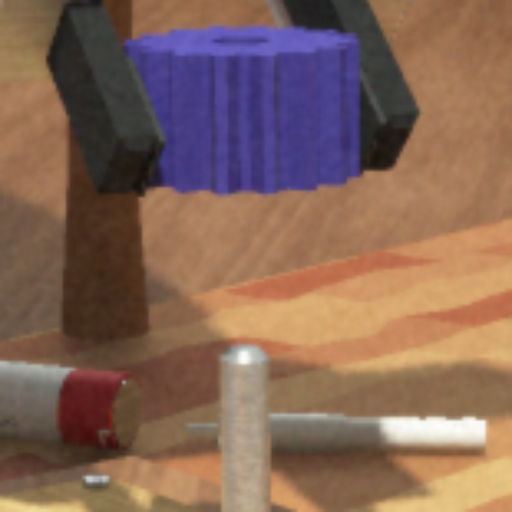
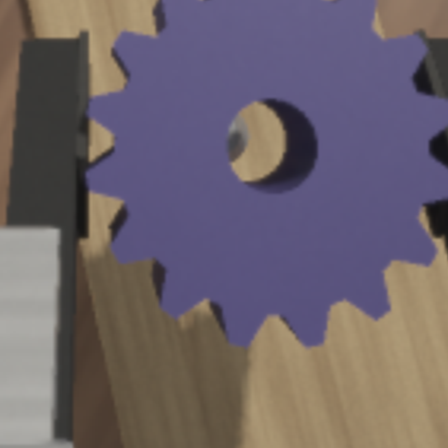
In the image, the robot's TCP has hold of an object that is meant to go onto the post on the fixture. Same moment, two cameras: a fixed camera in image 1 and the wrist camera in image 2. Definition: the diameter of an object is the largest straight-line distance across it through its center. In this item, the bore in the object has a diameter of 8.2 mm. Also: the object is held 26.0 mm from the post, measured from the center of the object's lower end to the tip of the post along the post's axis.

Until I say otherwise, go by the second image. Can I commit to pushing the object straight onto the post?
Yes. It's lined up and straight, so slide it straight on.
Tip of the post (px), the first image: (244, 348)
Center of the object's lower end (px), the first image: (242, 174)
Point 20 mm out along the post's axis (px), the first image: (243, 214)
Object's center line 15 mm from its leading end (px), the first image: (241, 72)
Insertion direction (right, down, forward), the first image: [0.02, 0.98, 0.19]
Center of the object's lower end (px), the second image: (246, 140)
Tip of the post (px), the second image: (221, 135)
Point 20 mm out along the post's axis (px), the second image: (239, 139)
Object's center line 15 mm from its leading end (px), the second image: (265, 144)
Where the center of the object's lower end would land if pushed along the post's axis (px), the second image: (222, 135)
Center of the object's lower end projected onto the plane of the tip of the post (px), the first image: (244, 348)
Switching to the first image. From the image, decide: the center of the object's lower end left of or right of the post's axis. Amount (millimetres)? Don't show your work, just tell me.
Left, 0.1 mm
